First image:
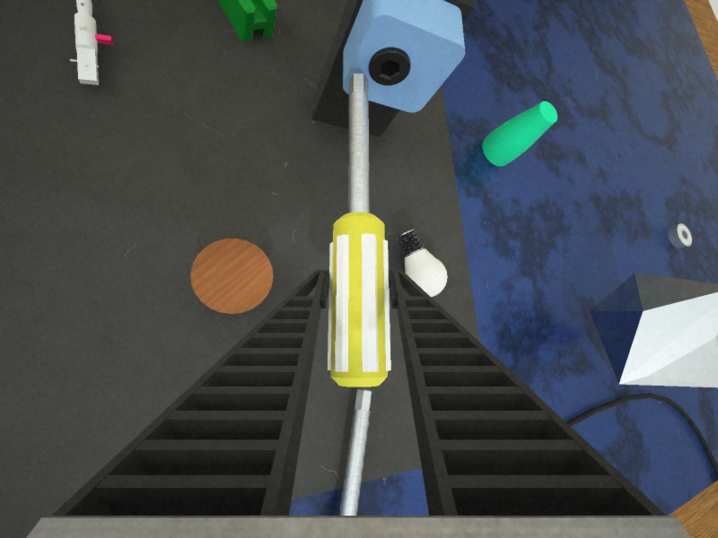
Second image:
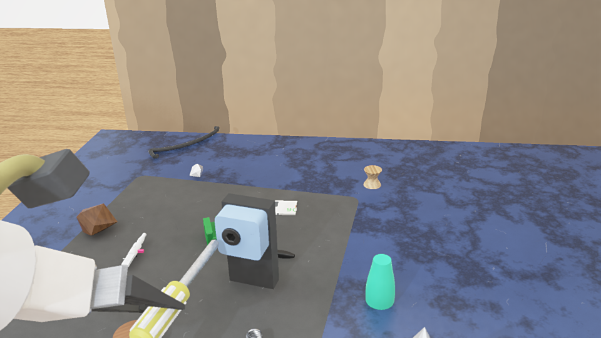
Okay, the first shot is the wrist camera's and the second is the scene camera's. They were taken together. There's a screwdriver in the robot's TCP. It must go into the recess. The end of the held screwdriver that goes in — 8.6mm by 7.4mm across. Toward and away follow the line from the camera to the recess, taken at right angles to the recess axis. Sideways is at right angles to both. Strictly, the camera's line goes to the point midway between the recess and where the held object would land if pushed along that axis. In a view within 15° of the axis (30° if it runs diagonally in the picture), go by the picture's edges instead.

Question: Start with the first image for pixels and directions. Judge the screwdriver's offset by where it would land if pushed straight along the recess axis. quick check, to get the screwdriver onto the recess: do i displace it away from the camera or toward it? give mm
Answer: away from the camera, 1.5 mm
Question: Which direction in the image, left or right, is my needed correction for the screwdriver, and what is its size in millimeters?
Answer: Right, 13.9 mm
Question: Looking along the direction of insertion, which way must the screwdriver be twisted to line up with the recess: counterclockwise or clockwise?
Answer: clockwise
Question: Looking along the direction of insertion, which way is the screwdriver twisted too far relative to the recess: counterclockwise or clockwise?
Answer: counterclockwise
